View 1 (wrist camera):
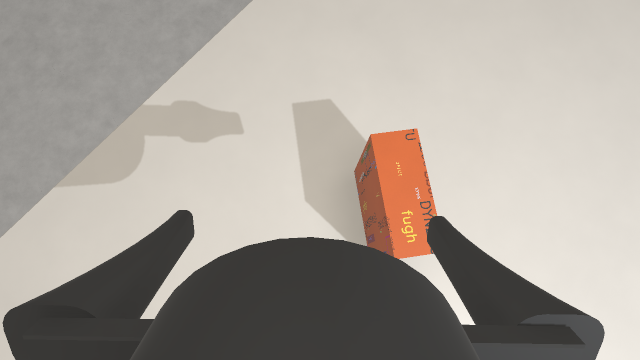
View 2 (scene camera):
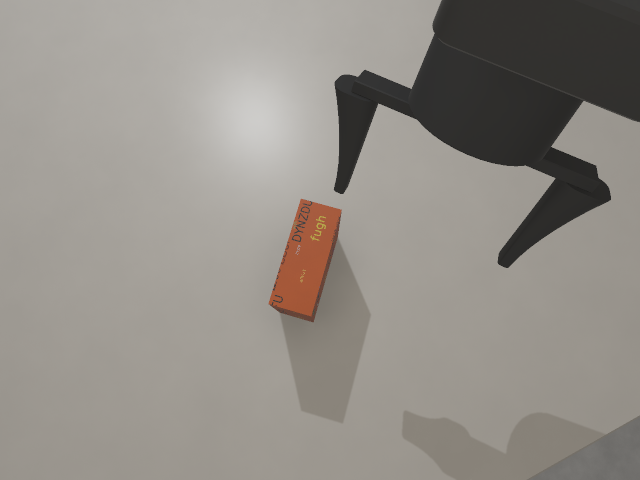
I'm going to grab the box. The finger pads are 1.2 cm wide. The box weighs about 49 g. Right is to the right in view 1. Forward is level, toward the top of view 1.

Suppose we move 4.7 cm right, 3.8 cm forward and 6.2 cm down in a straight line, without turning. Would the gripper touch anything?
No
